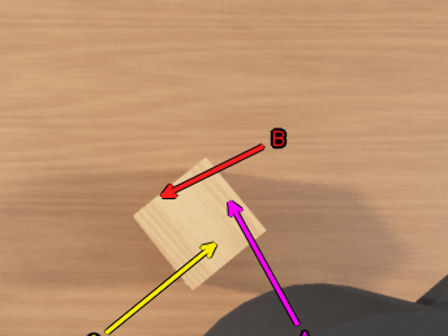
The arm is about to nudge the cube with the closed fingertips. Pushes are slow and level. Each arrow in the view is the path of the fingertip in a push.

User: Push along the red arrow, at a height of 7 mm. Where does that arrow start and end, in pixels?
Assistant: From [262, 146] to [163, 195]

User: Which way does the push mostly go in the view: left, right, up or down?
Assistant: left

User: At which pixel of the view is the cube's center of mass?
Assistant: [194, 223]

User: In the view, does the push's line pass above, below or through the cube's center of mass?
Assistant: Above it

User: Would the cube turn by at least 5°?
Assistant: Yes.
